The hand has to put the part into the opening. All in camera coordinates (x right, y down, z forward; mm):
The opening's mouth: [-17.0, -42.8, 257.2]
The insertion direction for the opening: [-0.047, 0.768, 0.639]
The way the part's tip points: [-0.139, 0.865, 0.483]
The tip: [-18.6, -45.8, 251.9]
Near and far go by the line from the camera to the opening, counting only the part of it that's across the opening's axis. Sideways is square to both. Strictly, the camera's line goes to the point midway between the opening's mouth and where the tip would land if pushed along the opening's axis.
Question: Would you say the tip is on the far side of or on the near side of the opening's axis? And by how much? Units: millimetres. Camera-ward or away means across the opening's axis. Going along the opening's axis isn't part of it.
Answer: Near side, 2 mm
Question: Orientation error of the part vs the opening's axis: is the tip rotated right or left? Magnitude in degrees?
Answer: Left, 6 degrees
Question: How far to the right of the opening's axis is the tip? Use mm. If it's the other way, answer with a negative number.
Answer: -2
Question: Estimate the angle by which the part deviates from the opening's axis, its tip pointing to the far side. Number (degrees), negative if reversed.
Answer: -10
